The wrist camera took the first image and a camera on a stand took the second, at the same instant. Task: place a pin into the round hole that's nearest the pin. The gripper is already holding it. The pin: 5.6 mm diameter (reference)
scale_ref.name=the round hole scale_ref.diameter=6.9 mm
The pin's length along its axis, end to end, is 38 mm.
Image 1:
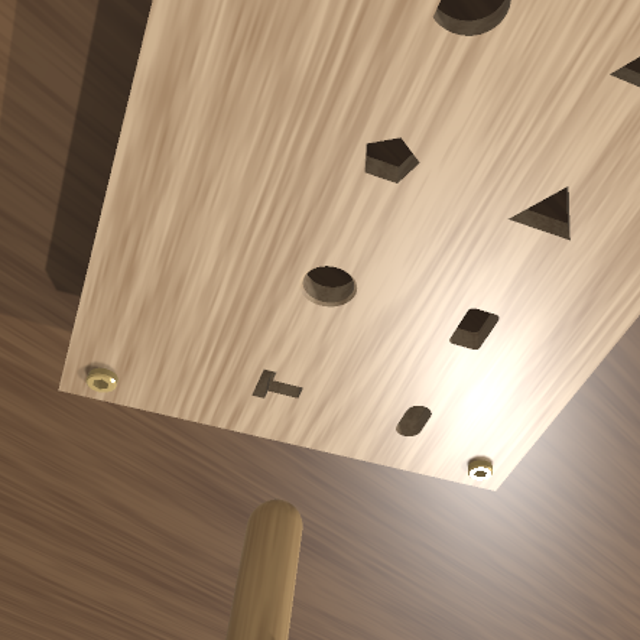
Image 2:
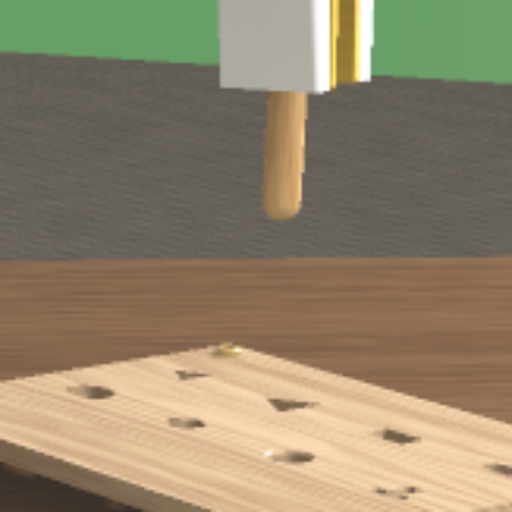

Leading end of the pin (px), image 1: [278, 504]
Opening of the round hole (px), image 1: [328, 286]
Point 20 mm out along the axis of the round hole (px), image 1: [311, 403]
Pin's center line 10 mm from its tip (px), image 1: [263, 595]
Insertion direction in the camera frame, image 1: [-0.05, -0.67, 0.74]
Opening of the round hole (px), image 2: [289, 456]
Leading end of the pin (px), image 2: [280, 219]
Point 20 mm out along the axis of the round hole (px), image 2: [296, 324]
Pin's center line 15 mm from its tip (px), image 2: [286, 117]
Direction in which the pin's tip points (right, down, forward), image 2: [-0.02, 0.95, 0.31]
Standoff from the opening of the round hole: 35 mm
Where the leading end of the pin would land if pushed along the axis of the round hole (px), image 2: [266, 455]
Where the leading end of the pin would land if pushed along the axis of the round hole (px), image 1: [315, 271]

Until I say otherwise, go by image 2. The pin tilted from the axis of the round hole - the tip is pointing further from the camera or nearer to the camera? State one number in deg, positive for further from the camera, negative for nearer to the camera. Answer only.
0

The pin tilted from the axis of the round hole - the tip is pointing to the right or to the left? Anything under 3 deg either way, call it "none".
none
